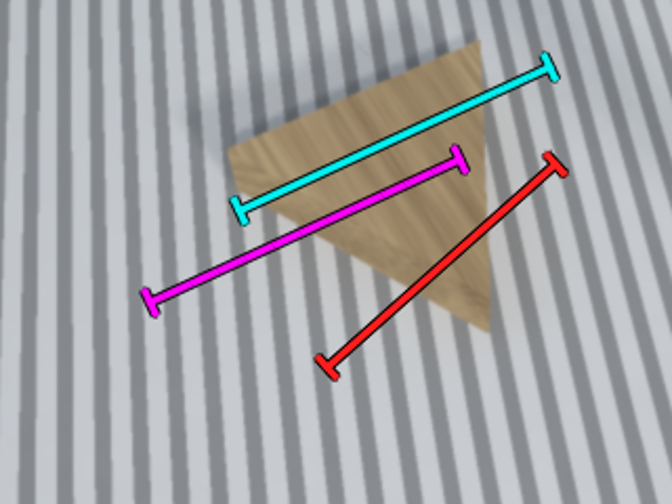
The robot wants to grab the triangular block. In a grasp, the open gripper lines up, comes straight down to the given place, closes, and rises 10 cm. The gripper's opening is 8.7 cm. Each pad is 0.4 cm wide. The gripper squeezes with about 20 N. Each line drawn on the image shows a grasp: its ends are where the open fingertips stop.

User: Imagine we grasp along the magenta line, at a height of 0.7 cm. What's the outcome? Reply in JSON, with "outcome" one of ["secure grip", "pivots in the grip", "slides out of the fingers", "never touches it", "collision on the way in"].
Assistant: {"outcome": "collision on the way in"}
